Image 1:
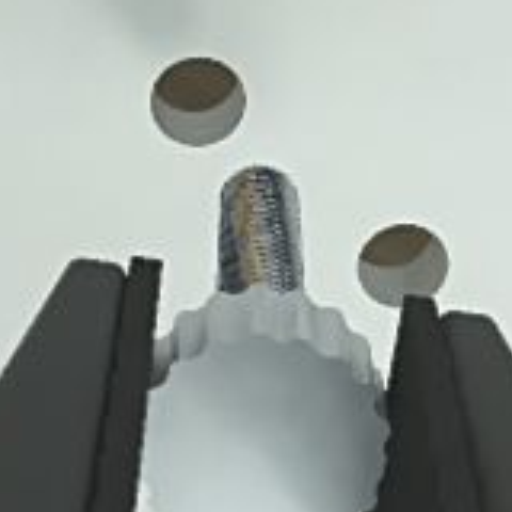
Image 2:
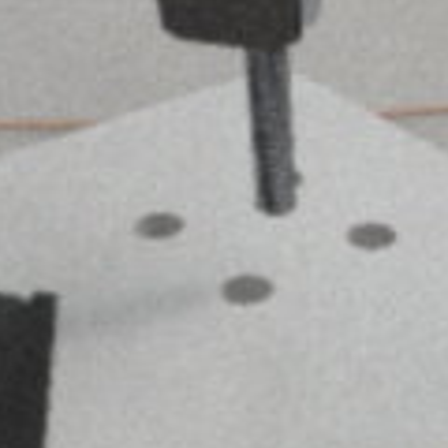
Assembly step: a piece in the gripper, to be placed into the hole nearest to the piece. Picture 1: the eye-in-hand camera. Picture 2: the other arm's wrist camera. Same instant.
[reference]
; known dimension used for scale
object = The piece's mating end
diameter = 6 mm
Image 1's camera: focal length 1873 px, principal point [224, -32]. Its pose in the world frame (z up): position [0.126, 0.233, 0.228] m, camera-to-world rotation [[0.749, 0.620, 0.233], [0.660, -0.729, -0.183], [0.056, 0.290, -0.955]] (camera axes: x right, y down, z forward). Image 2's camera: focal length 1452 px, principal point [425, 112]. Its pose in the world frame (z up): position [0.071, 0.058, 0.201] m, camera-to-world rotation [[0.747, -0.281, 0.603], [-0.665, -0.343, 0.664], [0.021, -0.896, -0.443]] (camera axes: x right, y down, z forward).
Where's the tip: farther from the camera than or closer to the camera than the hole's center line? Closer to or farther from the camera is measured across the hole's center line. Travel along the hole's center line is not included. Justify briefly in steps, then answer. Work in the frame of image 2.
Image 2: tip at [276, 206], hole at [246, 289]
Image 1: tip at [259, 200], hole at [198, 102]
Let g be the gap along the axis, d the offset away from image 2's camera, and s the offset to the right in image 2
s ≈ 4.3 mm
In image 2 it looks 11.0 mm out along the axis: 0.84 g + 0.55 d - 0.01 s = 11.0
In image 1 it looks 3.6 mm across the axis (right is positive): 0.99 d + 0.13 s = 3.6
Solving: g = 11.1 mm, d = 3.1 mm
=> Farther
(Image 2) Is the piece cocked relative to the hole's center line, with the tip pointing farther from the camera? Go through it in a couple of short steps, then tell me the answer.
Tip at [276, 206]
20 mm back along its center line: [268, 76]
If it were straight, that would be at [272, 71]
The difference has a component of 4.4 px closer to the camera
At about 3.26 px/mm, that's 4.4 / 3.26 = 1.3 mm
Its rear end leans asin(1.3 / 20) = 4° that way, so its tip points farther from the camera
=> Yes
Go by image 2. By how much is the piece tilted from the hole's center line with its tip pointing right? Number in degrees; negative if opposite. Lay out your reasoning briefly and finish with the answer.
Tip at [276, 206]
20 mm back along its center line: [268, 76]
If it were straight, that would be at [272, 71]
The difference has a component of 4.5 px left
At about 7.82 px/mm, that's 4.5 / 7.82 = 0.6 mm
Its rear end leans asin(0.6 / 20) = 2° that way, so its tip points right
=> 2
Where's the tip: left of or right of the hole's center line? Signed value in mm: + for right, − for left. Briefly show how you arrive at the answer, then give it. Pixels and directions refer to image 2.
Tip at [276, 206], hole at [246, 289]
Gap along the axis ≈ 11.2 mm
Pushed straight in, it lands at [278, 275]
Its miss has a component of 31.8 px right
Scale that way ≈ 7.33 px/mm
Offset = 31.8 / 7.33 = 4.3 mm
=> 4.3
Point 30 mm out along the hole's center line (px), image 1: [218, 273]
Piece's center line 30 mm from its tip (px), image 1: [261, 406]
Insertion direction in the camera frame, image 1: [-0.06, -0.29, 0.96]
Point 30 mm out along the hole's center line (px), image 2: [238, 90]
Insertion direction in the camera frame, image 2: [-0.02, 0.90, 0.44]
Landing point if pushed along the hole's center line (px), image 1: [249, 142]
